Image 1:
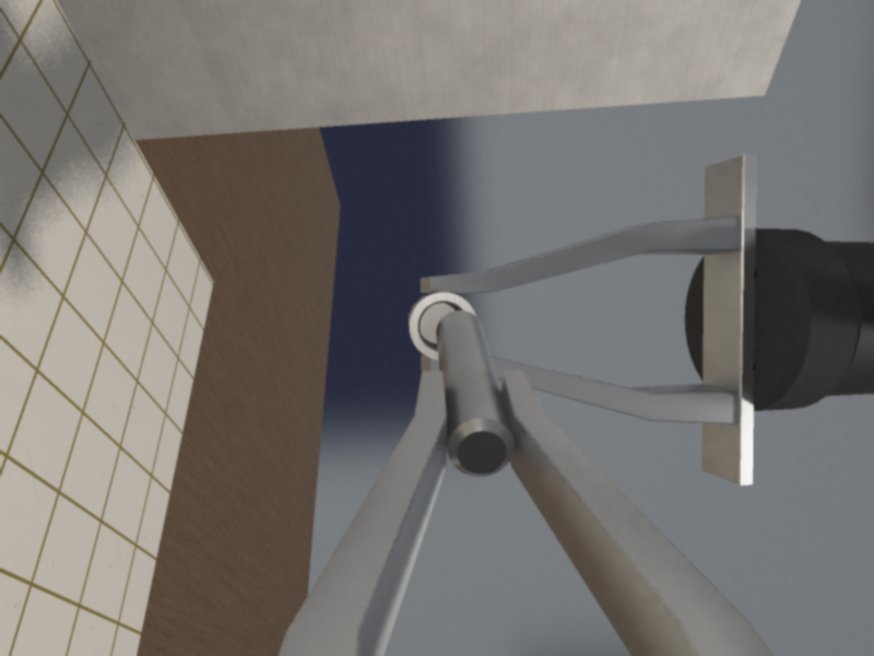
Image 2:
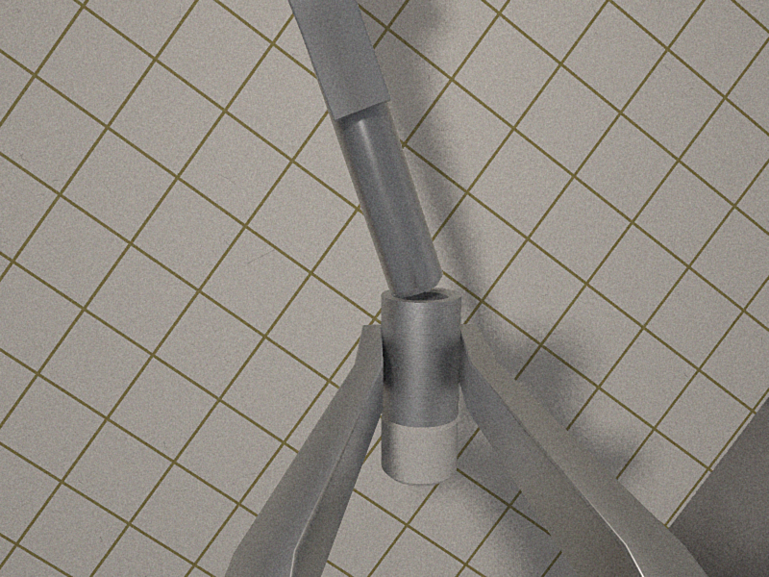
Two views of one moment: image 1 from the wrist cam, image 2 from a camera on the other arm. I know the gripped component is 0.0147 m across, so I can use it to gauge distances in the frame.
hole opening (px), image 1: (443, 326)
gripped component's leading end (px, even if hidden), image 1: (459, 330)
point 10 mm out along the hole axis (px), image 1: (445, 327)
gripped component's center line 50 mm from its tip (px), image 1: (472, 404)
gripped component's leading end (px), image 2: (418, 289)
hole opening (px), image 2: (421, 294)
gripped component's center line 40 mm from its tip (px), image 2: (368, 140)
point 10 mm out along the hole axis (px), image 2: (421, 257)
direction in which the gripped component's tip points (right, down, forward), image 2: [0.32, 0.93, 0.19]
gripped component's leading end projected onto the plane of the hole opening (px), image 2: (418, 297)
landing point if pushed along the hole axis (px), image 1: (458, 329)
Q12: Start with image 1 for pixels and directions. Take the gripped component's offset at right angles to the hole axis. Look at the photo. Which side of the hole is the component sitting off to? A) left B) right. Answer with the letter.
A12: B
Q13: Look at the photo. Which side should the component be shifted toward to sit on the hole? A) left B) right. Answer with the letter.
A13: A
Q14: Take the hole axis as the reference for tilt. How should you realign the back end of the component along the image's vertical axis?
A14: Tilt it up
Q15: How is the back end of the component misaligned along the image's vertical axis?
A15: Tilted down
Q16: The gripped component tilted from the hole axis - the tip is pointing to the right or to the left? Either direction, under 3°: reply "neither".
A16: neither
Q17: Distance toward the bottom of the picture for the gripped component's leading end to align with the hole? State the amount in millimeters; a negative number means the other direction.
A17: -1.1
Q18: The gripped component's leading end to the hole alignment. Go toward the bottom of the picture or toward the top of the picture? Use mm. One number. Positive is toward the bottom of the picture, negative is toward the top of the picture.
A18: -1.1
